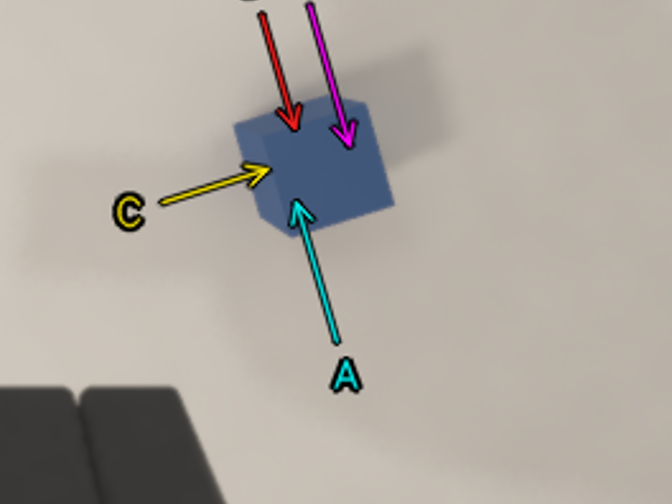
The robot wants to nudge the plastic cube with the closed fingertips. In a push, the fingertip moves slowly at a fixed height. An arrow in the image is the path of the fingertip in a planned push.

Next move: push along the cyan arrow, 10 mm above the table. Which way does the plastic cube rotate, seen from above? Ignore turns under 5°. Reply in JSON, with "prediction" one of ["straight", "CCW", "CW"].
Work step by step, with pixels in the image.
The push goes from [337, 341] to [296, 203].
In the image, it goes mostly up.
The center of mass is at [310, 163].
The push's line passes left of the center of mass.
Pushing up, left of the center of mass, turns it clockwise.
Answer: {"prediction": "CW"}
